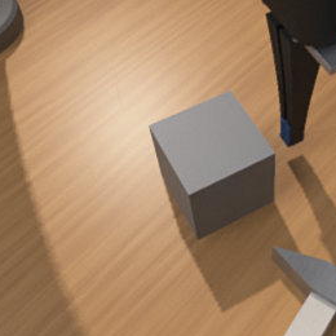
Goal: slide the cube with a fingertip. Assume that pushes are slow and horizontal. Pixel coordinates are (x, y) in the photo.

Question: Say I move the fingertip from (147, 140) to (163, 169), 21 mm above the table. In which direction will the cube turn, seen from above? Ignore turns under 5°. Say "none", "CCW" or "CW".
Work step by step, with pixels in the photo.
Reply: In the photo, it goes mostly down.
The center of mass is at (214, 164). Projected to the push's height, it's at (215, 171).
The push's line passes left of the center of mass.
Pushing down, left of the center of mass, turns it counterclockwise.
Answer: CCW
